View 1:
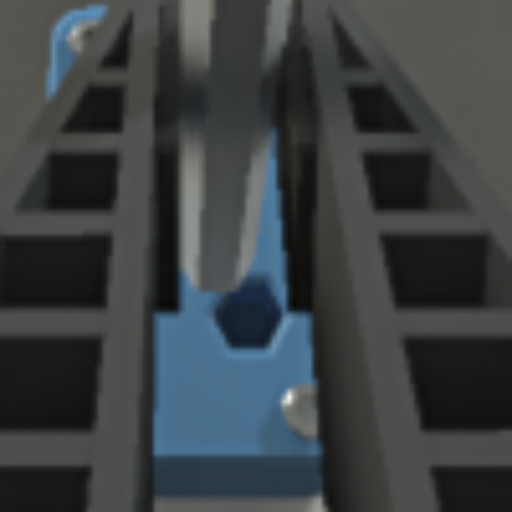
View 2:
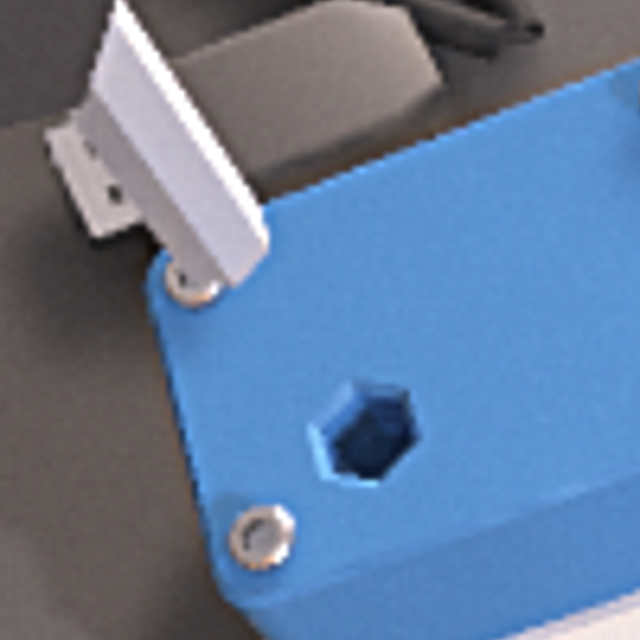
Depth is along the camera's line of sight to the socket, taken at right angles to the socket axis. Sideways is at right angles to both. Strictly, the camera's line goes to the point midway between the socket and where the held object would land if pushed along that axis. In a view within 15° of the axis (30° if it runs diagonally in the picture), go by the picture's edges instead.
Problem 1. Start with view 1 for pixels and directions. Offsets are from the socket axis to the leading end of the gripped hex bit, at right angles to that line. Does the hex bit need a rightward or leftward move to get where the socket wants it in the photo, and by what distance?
Rightward, 4.4 mm
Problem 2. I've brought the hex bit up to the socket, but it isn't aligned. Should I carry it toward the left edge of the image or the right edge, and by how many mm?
The right edge, 4.4 mm
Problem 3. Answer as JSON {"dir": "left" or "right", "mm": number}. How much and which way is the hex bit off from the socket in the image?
{"dir": "left", "mm": 4.4}
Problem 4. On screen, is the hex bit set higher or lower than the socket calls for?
lower
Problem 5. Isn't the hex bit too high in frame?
No
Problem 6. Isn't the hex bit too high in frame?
No
